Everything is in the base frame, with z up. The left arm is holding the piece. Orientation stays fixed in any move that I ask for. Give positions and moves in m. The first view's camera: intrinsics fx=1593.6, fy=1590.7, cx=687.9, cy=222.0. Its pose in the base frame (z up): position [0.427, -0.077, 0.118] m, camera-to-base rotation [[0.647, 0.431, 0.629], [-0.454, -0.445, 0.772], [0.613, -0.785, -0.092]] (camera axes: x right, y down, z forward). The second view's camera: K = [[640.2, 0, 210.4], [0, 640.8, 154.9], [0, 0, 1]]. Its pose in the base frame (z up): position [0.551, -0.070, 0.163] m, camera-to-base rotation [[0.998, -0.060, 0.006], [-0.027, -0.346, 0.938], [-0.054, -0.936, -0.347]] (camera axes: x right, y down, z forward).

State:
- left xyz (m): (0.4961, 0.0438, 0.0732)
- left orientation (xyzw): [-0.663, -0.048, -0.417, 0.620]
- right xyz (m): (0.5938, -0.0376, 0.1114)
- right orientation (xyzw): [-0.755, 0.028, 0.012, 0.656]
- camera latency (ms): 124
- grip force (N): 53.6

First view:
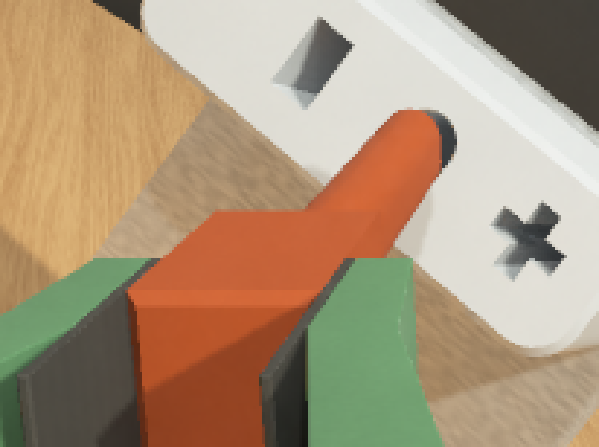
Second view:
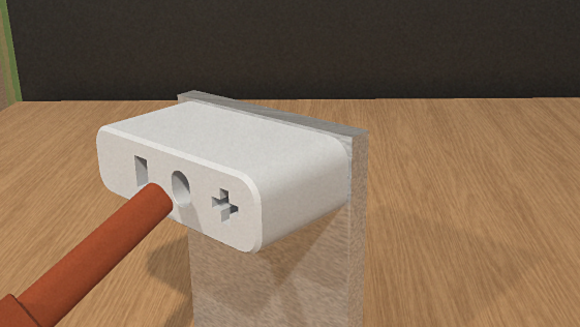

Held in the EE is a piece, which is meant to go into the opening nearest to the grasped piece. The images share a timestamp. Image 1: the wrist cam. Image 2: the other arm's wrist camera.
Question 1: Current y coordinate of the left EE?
0.0438
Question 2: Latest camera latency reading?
124 ms
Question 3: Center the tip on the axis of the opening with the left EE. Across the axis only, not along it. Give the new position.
(0.4942, 0.0460, 0.0718)
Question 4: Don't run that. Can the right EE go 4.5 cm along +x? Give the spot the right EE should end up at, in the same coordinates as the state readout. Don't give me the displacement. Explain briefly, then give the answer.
Now at (0.5938, -0.0376, 0.1114)
Move by (0.0450, 0.0000, 0.0000)
x: 0.5938 + 0.0450 = 0.6388
y: -0.0376 + 0.0000 = -0.0376
z: 0.1114 + 0.0000 = 0.1114
=> (0.6388, -0.0376, 0.1114)
